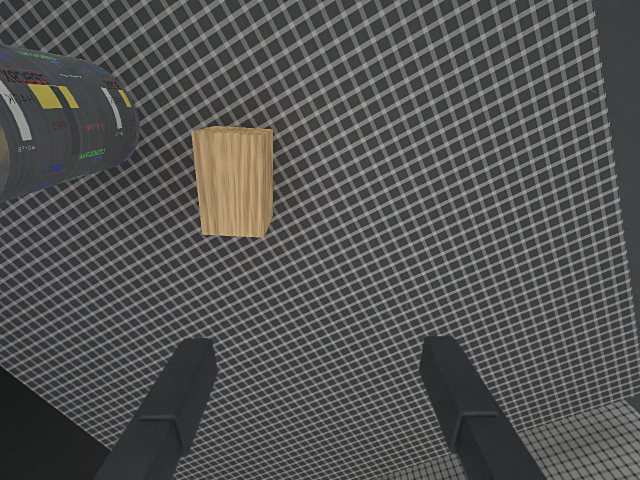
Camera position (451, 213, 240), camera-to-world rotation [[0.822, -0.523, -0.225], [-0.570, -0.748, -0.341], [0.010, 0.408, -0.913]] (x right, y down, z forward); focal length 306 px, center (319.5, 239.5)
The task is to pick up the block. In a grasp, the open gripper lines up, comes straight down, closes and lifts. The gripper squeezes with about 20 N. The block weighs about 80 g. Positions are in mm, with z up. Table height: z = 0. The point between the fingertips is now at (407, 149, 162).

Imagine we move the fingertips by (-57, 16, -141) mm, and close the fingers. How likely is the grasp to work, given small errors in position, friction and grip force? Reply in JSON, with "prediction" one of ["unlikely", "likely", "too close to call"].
{"prediction": "unlikely"}
